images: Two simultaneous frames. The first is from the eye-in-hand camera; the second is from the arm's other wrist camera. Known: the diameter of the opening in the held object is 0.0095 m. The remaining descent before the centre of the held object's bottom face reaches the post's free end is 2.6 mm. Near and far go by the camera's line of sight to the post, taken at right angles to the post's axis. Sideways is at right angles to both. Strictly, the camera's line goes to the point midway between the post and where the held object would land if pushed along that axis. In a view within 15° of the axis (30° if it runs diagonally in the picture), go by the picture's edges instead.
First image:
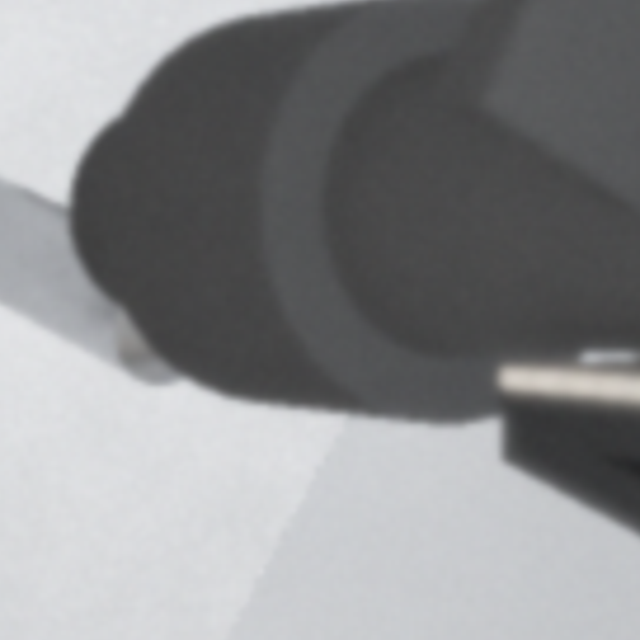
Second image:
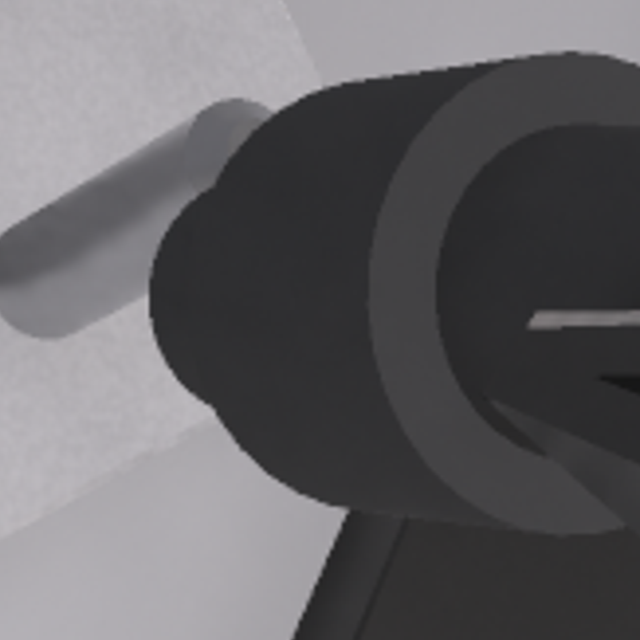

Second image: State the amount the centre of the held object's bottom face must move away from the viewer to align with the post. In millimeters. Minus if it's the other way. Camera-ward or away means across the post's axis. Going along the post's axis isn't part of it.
7.1
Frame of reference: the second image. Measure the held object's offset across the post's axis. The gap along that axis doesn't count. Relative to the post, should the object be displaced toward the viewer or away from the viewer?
Away from the viewer
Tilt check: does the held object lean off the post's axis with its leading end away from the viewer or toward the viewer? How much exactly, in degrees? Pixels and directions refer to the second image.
Away, 10.1°
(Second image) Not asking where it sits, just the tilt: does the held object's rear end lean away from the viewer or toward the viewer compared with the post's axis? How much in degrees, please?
Toward, 10.1°
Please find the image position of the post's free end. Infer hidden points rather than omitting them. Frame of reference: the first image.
[185, 332]
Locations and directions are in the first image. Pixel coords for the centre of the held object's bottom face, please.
[169, 210]
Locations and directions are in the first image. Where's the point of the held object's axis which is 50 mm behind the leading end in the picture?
[586, 202]
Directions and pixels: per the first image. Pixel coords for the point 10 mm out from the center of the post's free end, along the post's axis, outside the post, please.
[260, 371]
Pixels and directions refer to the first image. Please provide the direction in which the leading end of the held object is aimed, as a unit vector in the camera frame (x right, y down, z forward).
[-0.60, 0.05, 0.80]
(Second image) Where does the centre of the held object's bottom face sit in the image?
[261, 296]
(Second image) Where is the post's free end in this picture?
[262, 155]
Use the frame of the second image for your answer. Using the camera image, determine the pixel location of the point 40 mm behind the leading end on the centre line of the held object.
[612, 291]
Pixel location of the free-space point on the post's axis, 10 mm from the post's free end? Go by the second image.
[342, 110]
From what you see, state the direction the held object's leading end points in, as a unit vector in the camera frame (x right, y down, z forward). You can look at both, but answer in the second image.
[-0.60, 0.05, 0.80]
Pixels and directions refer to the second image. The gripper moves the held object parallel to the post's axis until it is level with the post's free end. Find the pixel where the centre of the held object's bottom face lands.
[240, 306]
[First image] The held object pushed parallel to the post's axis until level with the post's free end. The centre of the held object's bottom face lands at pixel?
[150, 201]
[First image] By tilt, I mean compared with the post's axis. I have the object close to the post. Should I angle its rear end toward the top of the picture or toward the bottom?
Bottom
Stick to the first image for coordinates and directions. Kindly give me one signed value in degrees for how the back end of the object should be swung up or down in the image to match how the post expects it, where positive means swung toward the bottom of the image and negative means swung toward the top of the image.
+10.3°
